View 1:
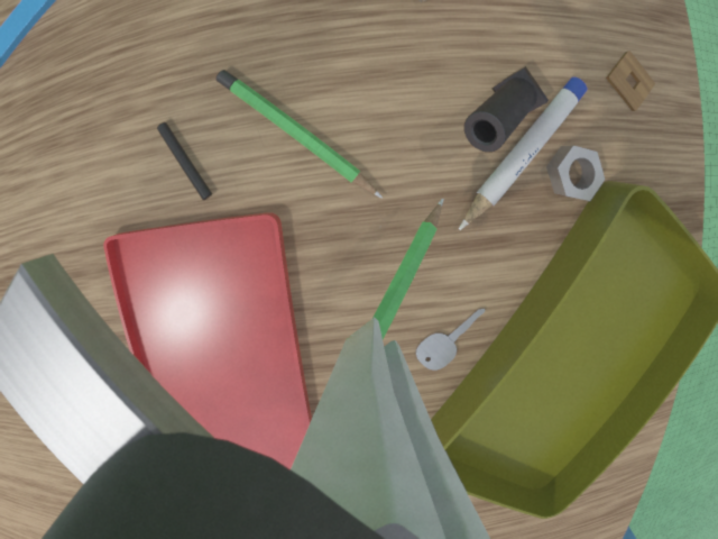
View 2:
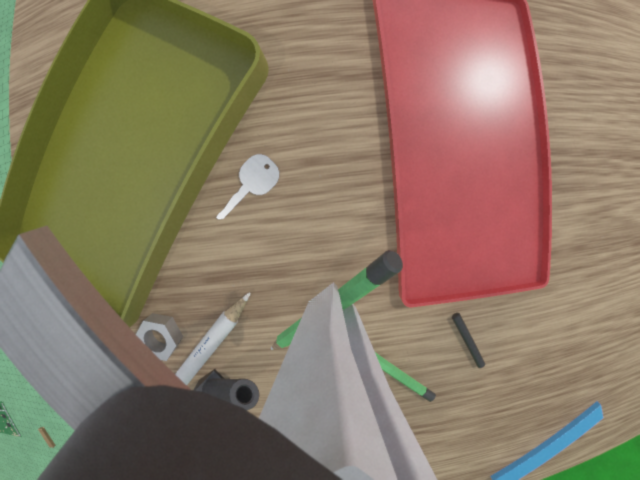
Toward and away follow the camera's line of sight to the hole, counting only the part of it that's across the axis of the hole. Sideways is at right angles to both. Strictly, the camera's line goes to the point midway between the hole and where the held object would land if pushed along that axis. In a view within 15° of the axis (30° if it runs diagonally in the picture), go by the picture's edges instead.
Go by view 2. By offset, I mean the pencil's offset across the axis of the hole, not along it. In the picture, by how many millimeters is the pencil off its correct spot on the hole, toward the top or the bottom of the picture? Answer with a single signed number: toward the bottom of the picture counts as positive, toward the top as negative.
-29 mm
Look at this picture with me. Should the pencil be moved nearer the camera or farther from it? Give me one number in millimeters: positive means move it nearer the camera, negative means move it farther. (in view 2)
+10 mm
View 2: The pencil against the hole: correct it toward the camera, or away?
toward the camera
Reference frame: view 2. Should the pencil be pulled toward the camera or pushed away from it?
pulled
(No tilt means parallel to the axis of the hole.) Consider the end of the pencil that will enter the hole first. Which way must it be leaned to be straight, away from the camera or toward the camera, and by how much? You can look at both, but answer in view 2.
Toward the camera, 8°
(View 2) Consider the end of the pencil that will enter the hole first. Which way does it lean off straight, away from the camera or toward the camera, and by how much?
Away from the camera, 8°
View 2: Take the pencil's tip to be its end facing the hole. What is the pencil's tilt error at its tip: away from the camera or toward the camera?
The tip is off by 8° away from the camera.
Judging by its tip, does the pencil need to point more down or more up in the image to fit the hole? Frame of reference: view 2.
up
